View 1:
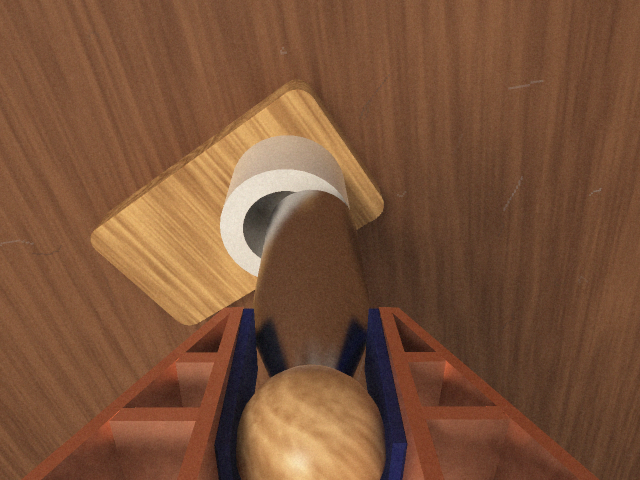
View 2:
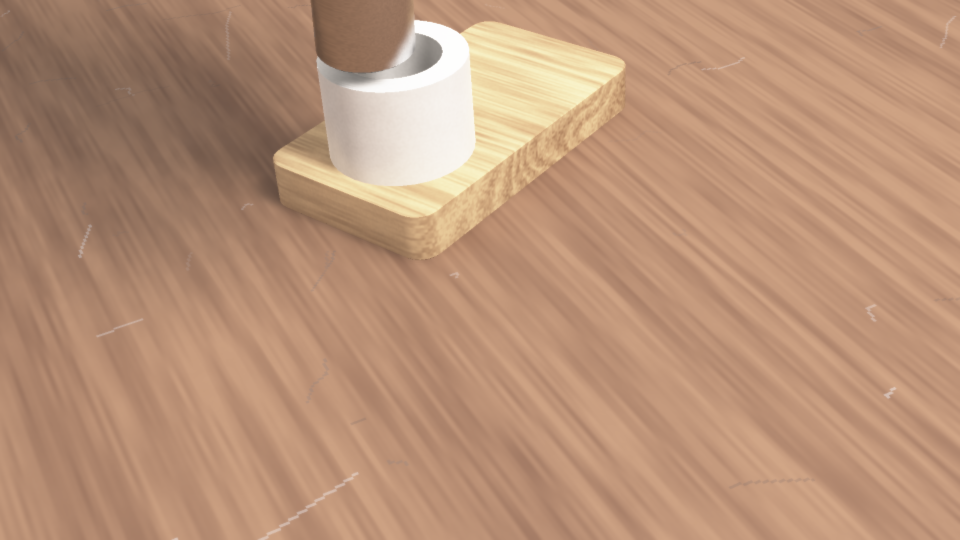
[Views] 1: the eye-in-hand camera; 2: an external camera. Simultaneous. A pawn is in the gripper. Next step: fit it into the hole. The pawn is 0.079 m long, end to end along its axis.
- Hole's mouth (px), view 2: (392, 54)
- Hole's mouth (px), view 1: (286, 230)
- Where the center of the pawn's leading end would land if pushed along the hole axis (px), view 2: (367, 65)
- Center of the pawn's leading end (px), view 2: (365, 47)

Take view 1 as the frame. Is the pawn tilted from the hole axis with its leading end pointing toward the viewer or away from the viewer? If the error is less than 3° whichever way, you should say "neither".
Away

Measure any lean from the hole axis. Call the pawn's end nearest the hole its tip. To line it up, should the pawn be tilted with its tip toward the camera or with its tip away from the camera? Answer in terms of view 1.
Tilt it 4° with its tip toward the camera.
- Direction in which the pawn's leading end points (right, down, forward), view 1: [-0.01, -0.46, 0.89]
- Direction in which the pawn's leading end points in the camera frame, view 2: [0.01, 0.76, 0.64]
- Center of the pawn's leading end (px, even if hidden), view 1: (311, 230)

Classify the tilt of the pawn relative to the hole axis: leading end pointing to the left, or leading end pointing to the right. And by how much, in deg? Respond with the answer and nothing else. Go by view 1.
1° right
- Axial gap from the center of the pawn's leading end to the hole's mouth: 4.7 mm
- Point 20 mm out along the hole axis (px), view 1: (284, 271)

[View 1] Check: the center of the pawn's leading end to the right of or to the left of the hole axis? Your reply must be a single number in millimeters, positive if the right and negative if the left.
6.9

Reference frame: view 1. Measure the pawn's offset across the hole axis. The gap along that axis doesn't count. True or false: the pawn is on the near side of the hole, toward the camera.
True

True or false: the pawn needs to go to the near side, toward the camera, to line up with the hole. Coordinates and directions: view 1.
False
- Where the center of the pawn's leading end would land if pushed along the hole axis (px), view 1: (311, 221)
